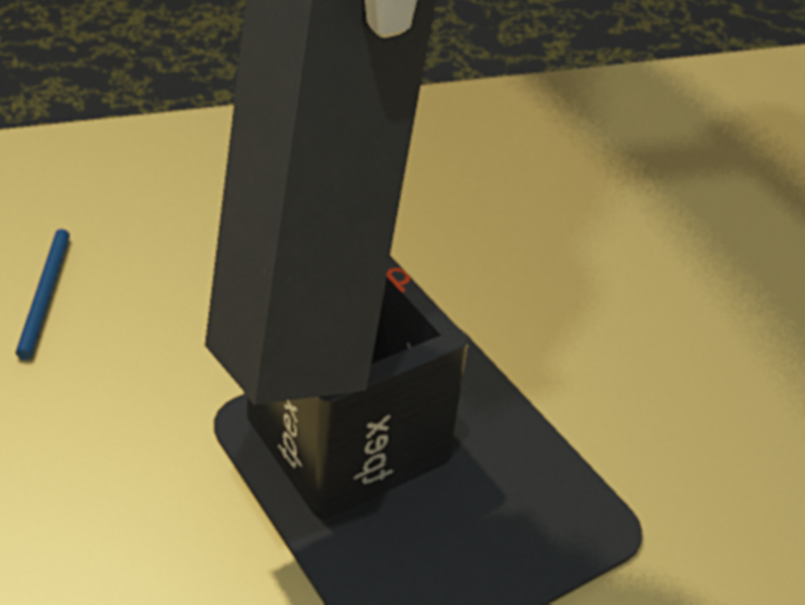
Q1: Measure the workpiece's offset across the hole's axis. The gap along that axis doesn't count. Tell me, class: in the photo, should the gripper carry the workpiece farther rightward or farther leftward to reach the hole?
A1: It should carry it farther rightward.
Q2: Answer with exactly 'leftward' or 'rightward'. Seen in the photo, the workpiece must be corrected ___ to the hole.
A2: rightward
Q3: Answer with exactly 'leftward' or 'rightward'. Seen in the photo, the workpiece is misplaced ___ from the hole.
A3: leftward
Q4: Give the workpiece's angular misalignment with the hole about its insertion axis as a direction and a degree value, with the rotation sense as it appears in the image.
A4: clockwise 4 deg
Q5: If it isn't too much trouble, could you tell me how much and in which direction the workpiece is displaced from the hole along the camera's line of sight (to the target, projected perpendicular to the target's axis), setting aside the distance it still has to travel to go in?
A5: 31.0 mm toward the camera
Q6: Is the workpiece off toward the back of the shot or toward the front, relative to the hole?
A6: Toward the front
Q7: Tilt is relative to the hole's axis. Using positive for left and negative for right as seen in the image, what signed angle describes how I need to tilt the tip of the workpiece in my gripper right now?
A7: -6°
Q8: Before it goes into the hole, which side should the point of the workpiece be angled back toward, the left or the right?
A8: It should be angled back toward the right.
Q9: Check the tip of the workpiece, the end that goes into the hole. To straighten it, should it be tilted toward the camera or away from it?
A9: Away from it
